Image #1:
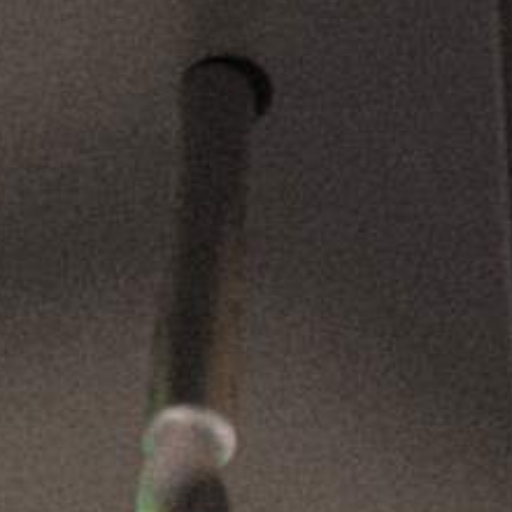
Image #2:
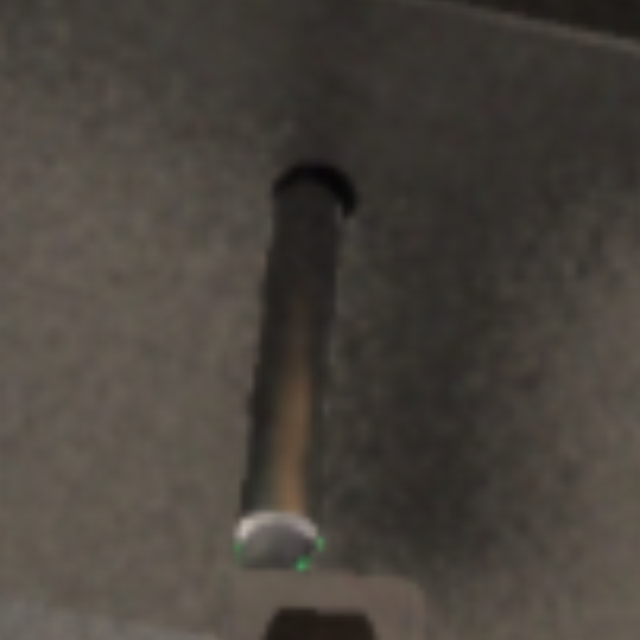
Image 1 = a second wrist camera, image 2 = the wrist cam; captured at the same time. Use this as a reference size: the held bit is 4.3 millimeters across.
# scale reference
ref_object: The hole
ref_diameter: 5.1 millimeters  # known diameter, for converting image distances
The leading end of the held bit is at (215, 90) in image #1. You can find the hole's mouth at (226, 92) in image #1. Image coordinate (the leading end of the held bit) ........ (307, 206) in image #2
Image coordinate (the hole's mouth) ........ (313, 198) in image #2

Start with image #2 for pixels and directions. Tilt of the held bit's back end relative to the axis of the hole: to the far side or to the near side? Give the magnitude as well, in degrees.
0.4° to the far side

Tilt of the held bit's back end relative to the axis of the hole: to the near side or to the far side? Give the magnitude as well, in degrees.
0.4° to the far side

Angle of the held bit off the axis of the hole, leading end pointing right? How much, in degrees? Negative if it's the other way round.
+0.4

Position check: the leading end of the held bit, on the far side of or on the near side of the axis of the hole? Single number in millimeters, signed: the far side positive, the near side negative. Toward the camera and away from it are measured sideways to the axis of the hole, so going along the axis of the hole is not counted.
+0.5
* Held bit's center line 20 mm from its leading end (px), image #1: (197, 334)
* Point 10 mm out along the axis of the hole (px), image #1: (220, 206)
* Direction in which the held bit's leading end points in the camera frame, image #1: [0.05, -0.58, 0.81]
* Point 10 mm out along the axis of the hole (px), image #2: (306, 305)
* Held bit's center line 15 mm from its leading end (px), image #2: (292, 373)
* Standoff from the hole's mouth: 0.2 mm
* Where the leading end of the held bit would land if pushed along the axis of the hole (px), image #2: (307, 204)
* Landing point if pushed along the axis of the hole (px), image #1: (215, 89)

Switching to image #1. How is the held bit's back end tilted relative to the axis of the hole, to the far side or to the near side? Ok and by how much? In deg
0.3° to the near side
